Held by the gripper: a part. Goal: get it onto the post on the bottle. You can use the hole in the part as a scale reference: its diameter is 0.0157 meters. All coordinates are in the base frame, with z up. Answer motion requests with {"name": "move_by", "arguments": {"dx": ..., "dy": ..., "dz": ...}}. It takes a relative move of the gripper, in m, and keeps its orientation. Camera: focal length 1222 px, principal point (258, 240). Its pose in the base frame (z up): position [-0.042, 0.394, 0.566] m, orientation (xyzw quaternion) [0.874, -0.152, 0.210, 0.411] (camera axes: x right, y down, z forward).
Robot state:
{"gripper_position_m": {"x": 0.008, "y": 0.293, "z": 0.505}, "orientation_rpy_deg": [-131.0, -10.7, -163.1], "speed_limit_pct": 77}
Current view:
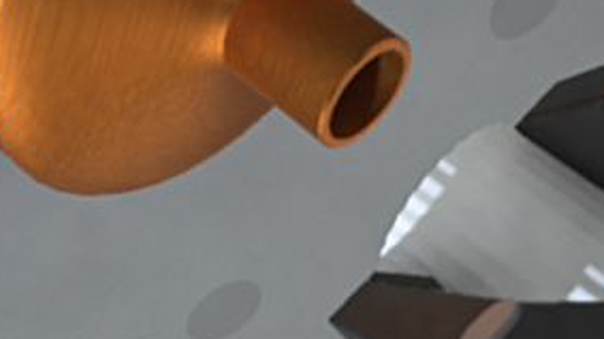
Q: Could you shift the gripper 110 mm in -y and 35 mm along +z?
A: {"name": "move_by", "arguments": {"dx": 0.000, "dy": -0.110, "dz": 0.035}}
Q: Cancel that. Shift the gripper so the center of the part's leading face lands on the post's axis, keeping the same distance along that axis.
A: {"name": "move_by", "arguments": {"dx": 0.004, "dy": 0.002, "dz": -0.001}}
